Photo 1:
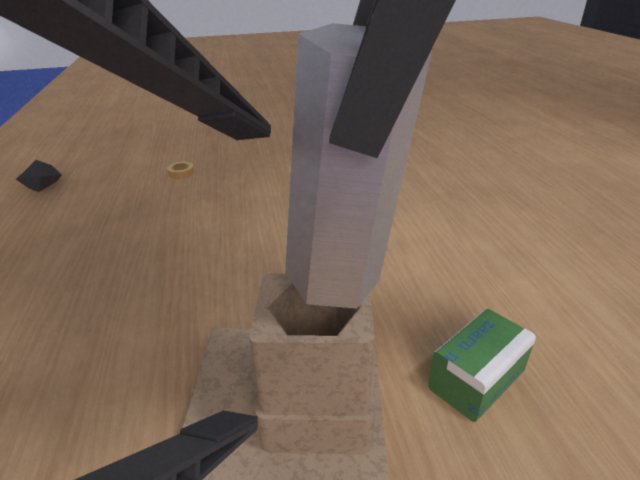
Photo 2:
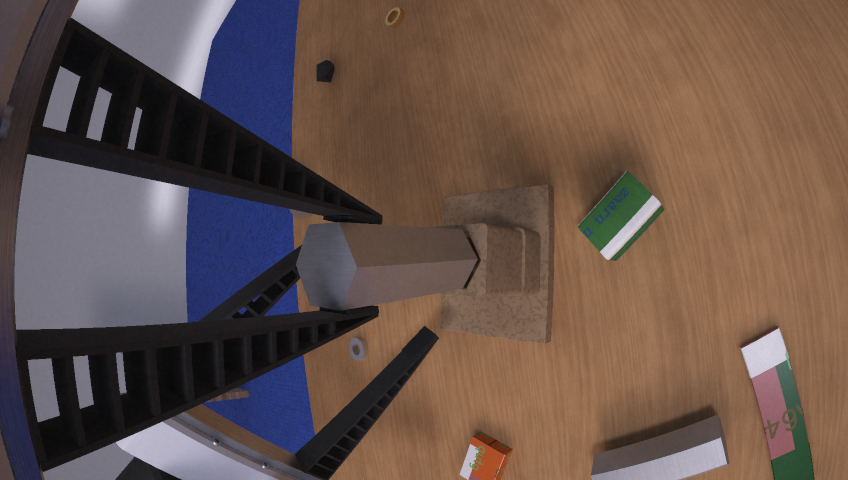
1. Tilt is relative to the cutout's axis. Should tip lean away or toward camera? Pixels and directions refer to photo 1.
toward

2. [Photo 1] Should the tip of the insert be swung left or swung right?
It should be swung right.

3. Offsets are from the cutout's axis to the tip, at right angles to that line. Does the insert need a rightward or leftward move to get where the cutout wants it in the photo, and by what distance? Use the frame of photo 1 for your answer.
Leftward, 7.0 mm

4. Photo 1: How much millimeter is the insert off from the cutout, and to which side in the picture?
7.0 mm to the right
